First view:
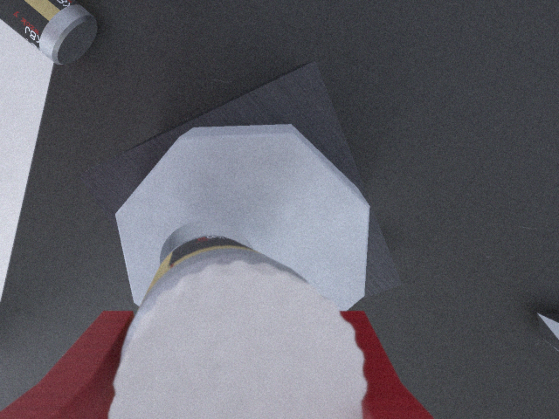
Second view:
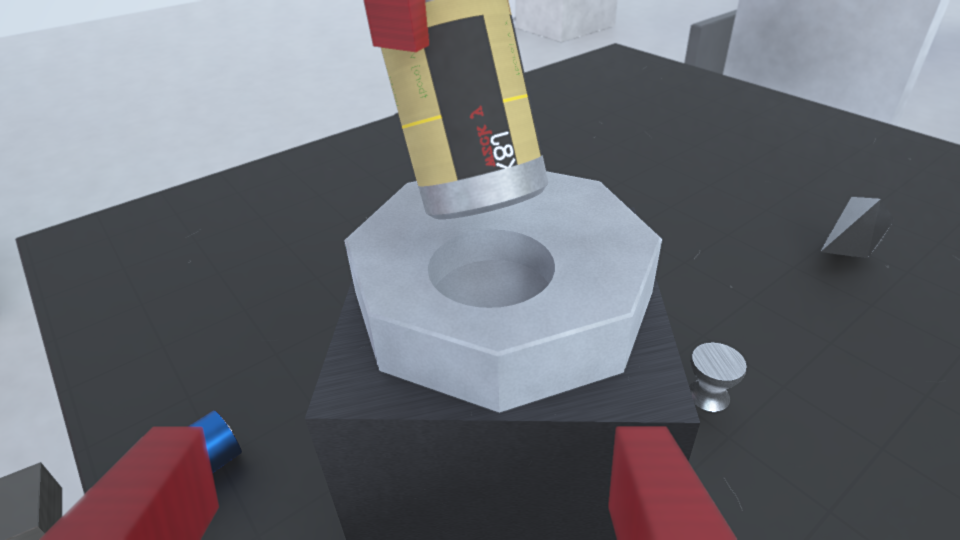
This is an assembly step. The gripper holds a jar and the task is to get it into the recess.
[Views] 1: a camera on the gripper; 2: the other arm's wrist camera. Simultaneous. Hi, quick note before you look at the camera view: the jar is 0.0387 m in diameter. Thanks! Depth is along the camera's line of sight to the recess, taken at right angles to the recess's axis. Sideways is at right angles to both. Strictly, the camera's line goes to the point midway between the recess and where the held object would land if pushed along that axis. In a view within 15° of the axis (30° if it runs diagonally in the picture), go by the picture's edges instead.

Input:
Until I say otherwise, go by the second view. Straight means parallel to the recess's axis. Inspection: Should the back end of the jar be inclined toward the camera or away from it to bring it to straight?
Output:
The back end should be inclined 23.7° toward the camera.

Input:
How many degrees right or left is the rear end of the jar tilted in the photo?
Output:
11.9° left.

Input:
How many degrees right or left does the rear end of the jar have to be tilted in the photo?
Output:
11.9° right.

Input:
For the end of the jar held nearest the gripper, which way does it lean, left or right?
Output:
left

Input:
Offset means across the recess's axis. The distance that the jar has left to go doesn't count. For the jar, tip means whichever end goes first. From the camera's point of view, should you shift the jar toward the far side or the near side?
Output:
The near side

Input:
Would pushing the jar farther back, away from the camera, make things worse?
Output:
Yes

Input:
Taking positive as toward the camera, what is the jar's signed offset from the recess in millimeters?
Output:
-5 mm
